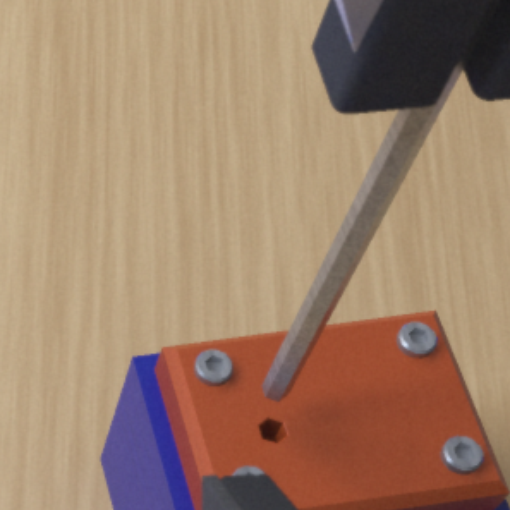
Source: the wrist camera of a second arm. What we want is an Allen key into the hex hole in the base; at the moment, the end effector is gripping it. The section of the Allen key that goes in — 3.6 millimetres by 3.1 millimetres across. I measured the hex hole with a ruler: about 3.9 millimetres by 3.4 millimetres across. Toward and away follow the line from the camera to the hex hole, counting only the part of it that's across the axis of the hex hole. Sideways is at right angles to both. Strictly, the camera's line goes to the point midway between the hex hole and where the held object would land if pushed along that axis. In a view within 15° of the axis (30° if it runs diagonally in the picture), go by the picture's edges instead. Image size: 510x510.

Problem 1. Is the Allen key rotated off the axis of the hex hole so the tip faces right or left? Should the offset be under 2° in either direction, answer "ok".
ok

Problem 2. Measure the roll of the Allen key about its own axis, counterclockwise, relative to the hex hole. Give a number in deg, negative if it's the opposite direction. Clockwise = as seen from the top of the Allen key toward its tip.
-2

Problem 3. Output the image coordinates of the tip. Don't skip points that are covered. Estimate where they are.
(274, 390)

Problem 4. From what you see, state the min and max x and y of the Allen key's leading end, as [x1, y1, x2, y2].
[261, 379, 287, 402]

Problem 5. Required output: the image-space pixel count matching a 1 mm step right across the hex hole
7.6

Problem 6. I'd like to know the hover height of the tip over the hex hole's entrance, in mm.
7.4

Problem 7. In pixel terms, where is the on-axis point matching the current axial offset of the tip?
(287, 404)

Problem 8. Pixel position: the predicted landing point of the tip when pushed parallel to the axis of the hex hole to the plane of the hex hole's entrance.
(261, 417)
